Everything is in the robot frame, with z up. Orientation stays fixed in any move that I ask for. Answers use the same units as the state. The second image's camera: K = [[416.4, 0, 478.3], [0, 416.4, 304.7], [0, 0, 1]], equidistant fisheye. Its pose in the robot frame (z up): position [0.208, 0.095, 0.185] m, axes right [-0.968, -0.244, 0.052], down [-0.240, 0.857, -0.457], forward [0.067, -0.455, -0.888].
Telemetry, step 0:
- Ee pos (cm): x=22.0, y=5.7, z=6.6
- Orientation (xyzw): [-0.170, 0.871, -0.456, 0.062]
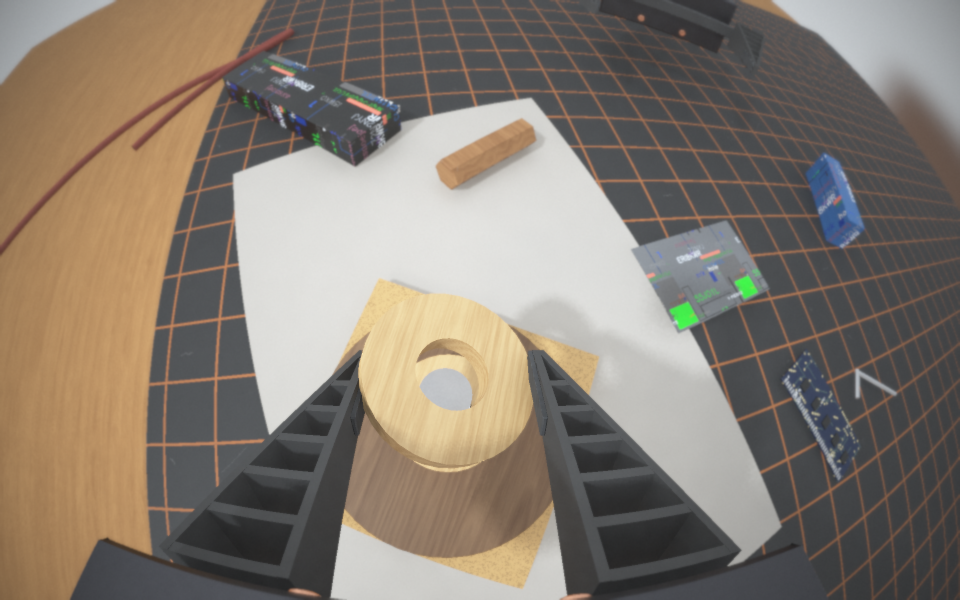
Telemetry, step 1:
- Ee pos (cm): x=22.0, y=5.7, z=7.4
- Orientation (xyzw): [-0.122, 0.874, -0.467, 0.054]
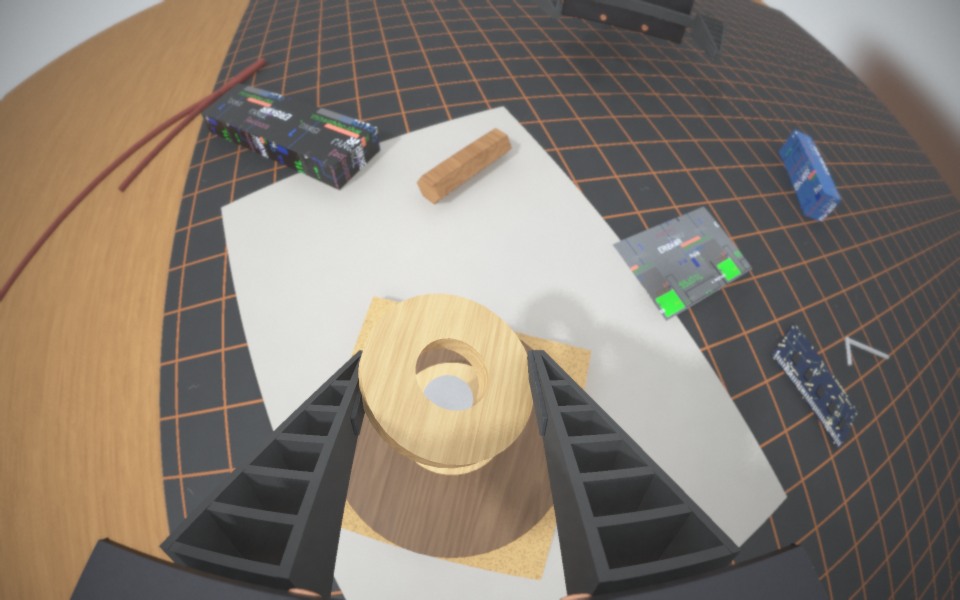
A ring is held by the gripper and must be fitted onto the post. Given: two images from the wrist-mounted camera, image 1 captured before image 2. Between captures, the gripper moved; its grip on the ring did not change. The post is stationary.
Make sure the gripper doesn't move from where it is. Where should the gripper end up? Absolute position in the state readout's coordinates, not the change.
x=22.0, y=5.7, z=7.4
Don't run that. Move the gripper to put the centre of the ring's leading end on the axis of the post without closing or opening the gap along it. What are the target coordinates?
x=21.9, y=5.9, z=7.4
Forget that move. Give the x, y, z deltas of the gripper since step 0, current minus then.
x=0.0, y=0.0, z=0.8
